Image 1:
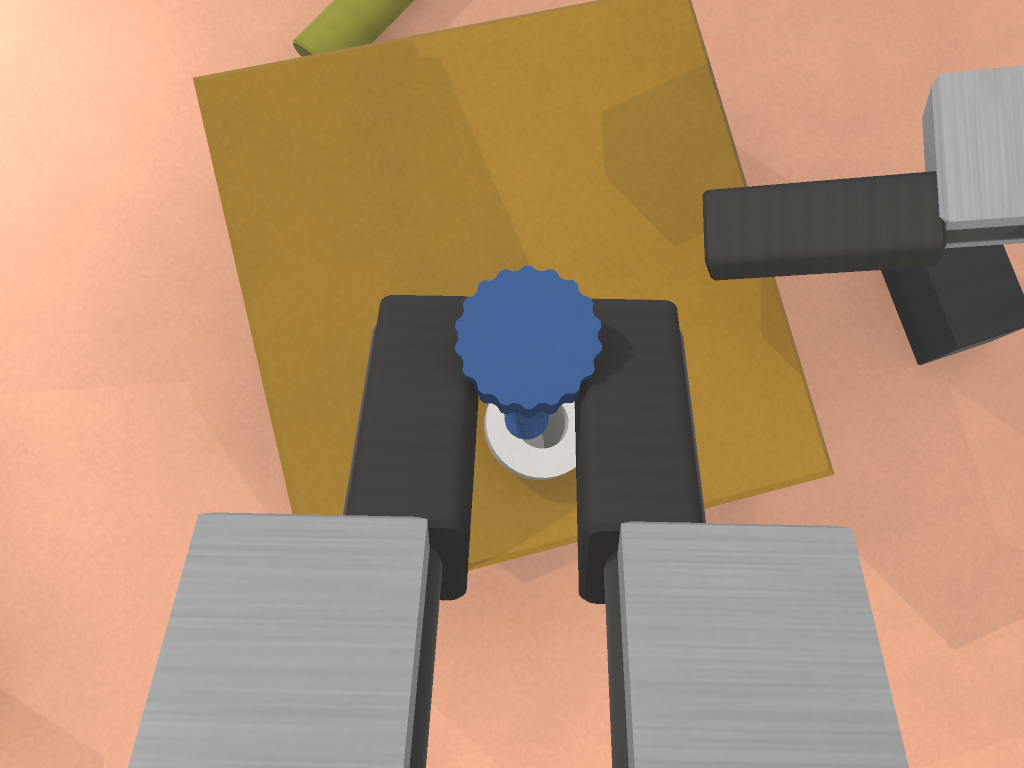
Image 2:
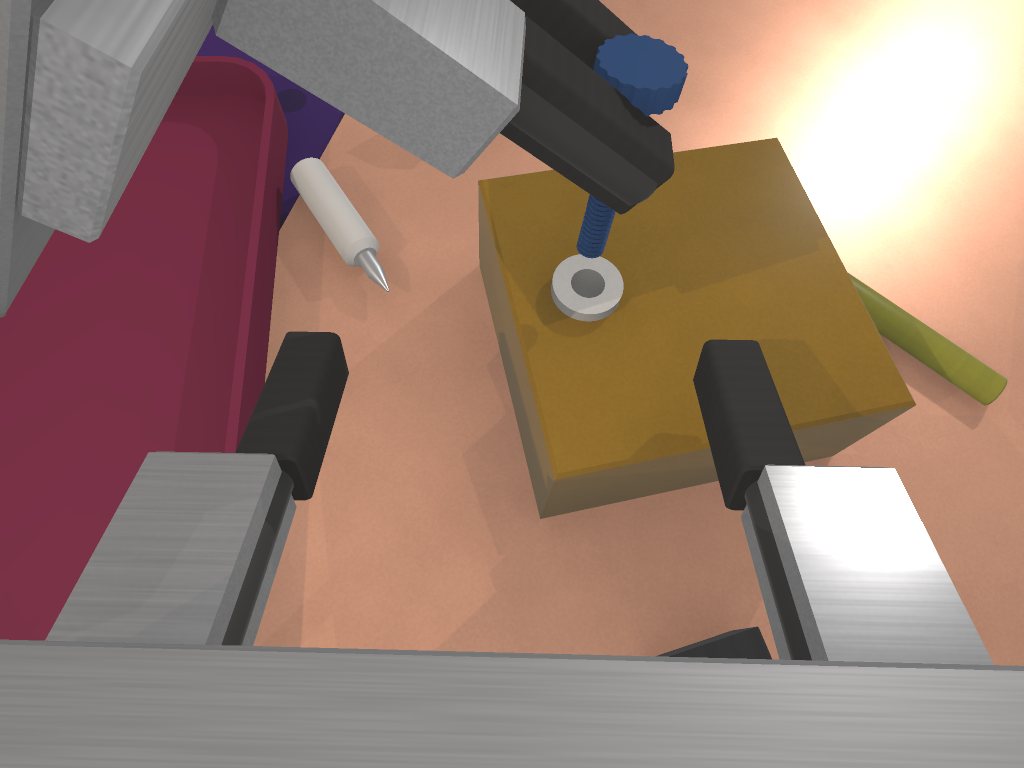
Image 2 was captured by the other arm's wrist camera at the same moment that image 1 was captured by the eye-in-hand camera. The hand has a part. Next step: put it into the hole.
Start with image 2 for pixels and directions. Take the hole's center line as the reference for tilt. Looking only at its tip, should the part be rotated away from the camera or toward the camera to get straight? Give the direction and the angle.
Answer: Away from the camera, 7°
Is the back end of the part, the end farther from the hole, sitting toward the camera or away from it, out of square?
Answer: Away from it
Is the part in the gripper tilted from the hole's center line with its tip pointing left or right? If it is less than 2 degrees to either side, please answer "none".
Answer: none
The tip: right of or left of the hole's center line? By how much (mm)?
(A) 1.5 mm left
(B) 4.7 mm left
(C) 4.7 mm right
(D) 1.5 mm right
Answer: A
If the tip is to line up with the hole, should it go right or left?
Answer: right
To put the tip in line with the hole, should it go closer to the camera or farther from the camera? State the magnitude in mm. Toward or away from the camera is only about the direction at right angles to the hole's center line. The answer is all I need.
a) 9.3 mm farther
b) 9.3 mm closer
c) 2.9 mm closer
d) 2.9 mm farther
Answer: c
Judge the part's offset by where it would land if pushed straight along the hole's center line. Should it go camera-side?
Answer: Yes.
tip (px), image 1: [526, 418]
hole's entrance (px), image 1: [542, 421]
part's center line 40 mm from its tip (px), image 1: [528, 340]
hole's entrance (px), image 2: [588, 283]
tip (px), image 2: [589, 248]
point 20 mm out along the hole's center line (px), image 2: [603, 225]
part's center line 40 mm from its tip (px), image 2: [639, 71]
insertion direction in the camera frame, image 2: [-0.04, 0.41, 0.91]
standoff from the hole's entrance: 8.2 mm
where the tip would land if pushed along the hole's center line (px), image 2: [584, 271]
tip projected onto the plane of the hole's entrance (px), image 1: [519, 427]
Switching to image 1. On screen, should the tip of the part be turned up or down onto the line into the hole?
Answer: up
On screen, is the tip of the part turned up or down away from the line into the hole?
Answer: down
